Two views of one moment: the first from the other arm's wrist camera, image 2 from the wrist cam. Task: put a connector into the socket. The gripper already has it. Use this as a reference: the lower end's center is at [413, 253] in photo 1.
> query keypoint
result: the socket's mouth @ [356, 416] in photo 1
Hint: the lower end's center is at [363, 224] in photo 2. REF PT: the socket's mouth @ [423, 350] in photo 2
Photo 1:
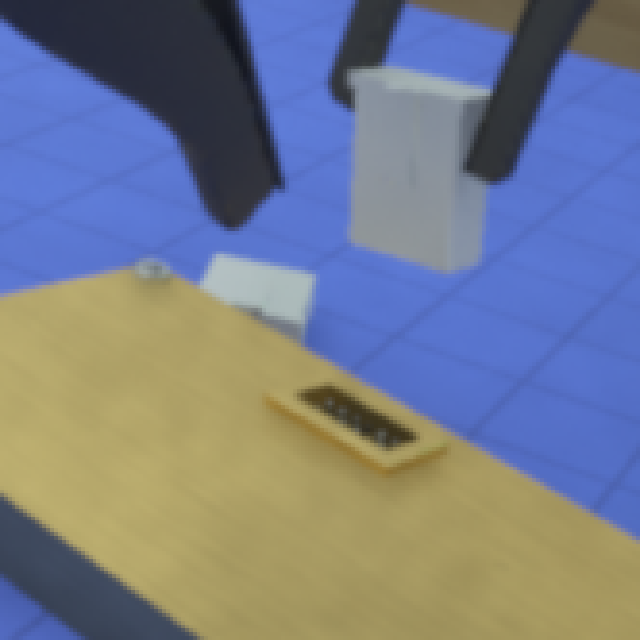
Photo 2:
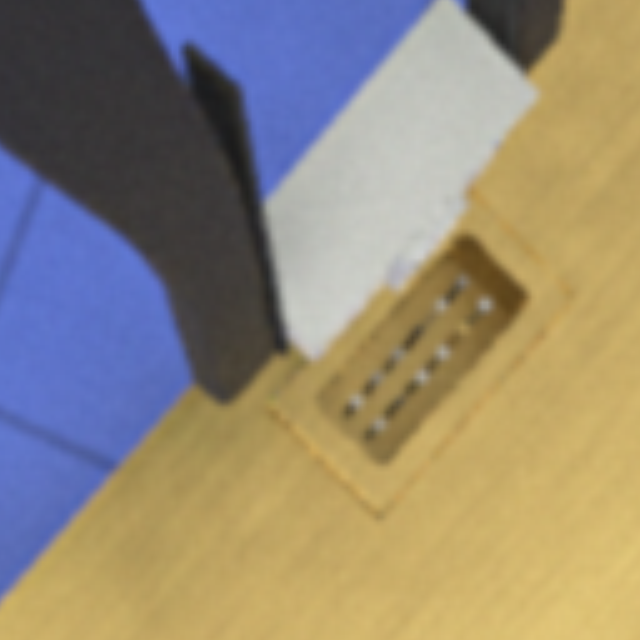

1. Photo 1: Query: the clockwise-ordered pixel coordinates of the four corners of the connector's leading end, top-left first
[346, 242], [382, 232], [482, 264], [447, 274]

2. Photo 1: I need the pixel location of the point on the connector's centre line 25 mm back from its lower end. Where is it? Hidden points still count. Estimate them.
[424, 83]

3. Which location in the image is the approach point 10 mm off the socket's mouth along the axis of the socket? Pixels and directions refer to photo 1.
[366, 359]

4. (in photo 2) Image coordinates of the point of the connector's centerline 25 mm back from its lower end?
[378, 175]

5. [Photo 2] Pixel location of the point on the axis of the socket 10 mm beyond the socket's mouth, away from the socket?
[440, 328]

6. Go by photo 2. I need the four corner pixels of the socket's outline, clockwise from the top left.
[465, 227], [534, 298], [381, 470], [311, 401]

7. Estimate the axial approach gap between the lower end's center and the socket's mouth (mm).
24.8 mm

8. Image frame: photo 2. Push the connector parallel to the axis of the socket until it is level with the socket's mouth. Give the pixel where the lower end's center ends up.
[330, 292]

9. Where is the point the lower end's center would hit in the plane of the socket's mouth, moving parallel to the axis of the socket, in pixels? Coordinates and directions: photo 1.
[387, 396]

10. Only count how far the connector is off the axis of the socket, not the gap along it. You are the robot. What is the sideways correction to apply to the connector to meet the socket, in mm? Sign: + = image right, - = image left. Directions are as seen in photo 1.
-4.3 mm

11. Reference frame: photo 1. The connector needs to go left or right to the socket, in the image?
Left

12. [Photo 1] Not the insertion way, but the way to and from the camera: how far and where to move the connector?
9.2 mm closer to the camera

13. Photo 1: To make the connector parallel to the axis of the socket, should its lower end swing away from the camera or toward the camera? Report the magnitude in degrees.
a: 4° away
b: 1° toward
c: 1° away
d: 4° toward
a

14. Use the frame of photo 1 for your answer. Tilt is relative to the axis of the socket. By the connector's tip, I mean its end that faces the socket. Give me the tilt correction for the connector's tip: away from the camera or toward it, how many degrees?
Away from the camera, 4°

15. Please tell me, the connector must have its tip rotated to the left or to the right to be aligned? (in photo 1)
To the left.

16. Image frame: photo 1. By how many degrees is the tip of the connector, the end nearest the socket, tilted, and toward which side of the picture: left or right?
7° to the right

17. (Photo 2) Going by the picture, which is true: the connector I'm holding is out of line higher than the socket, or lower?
higher

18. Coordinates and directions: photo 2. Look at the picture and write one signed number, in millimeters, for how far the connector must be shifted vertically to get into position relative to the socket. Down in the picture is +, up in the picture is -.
+5.0 mm

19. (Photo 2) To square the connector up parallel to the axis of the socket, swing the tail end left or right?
right
